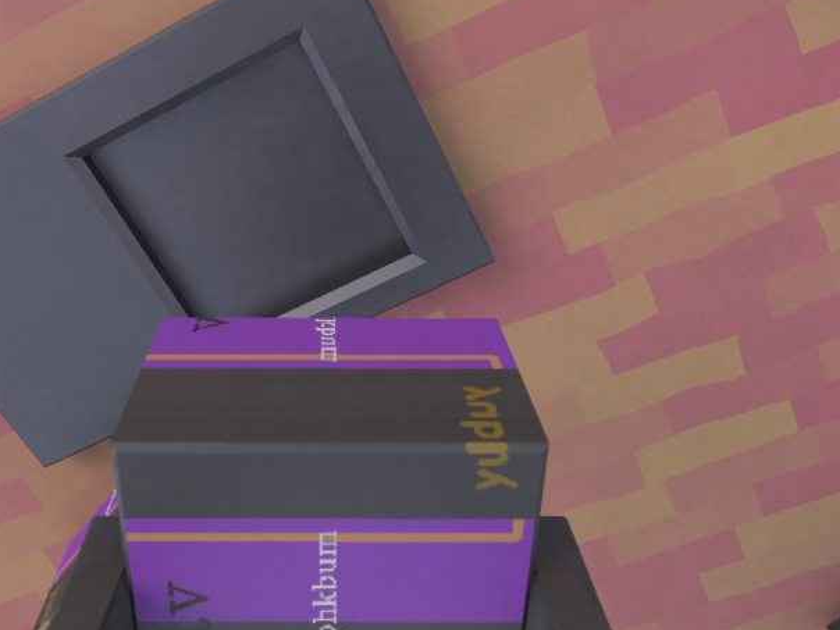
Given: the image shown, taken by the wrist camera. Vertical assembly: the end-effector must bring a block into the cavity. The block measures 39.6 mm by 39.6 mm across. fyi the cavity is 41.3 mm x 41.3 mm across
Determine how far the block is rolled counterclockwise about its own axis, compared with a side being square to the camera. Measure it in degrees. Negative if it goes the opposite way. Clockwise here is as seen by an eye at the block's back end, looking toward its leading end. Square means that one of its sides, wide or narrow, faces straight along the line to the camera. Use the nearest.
0
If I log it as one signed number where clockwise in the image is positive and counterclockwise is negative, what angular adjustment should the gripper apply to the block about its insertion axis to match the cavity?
-28°
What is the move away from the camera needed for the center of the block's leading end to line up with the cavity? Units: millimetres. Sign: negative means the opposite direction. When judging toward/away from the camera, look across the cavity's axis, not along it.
-16
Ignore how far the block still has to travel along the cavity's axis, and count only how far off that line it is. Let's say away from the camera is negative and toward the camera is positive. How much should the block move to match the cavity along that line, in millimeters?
+16 mm
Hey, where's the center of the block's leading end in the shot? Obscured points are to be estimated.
(329, 451)
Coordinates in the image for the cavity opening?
(250, 210)
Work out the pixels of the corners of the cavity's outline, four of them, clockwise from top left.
(78, 160), (299, 42), (413, 257), (208, 354)
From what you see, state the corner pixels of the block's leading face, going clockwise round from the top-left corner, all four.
(169, 320), (490, 320), (468, 566), (191, 565)
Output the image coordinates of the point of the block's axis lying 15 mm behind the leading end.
(329, 538)
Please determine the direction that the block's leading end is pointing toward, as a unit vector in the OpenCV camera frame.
[0.00, -0.37, 0.93]
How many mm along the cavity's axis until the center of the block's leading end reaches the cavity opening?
40 mm
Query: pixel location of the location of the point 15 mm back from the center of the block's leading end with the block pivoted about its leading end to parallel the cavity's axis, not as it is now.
(329, 538)
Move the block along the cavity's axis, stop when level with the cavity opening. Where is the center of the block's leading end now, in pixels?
(329, 307)
